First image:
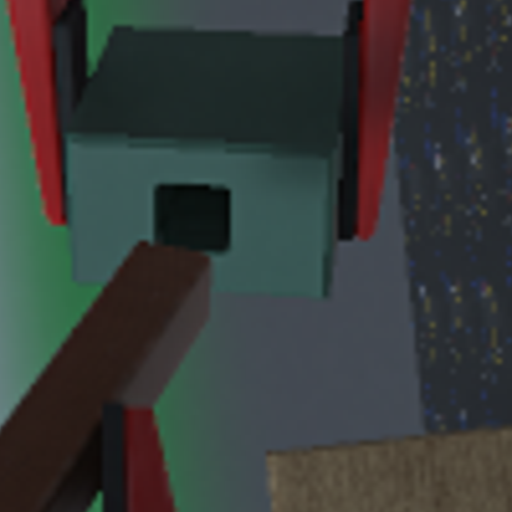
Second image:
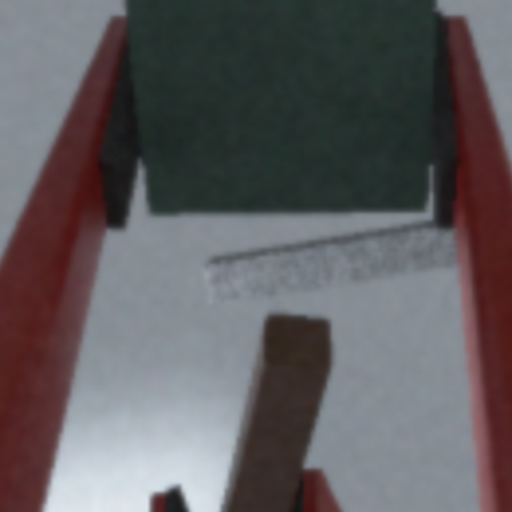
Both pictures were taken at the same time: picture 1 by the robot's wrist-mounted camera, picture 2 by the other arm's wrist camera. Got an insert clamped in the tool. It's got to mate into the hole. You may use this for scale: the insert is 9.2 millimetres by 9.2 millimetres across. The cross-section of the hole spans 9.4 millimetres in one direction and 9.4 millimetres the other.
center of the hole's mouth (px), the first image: (193, 219)
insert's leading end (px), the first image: (172, 282)
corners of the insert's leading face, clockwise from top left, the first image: (134, 239), (212, 254), (209, 324), (133, 308)
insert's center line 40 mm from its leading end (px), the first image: (30, 489)
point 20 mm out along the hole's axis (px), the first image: (170, 300)
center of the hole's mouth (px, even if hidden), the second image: (285, 162)
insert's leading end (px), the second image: (298, 340)
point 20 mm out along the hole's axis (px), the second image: (289, 276)
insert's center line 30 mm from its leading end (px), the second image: (263, 479)
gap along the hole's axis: 26.0 mm
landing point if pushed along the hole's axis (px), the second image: (293, 194)
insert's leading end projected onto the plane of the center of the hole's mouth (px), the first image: (202, 177)
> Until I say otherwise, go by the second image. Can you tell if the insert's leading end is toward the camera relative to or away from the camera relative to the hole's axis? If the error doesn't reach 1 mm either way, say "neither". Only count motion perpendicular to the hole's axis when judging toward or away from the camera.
toward
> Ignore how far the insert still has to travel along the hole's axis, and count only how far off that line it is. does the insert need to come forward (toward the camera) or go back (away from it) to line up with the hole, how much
back, 6.1 mm
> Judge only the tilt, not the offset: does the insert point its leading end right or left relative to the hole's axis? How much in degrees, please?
right, 11°
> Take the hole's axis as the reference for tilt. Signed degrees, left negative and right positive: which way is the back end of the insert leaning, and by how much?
-11°
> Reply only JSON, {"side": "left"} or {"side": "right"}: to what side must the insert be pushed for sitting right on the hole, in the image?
{"side": "left"}
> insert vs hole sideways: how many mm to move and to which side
0.9 mm, left
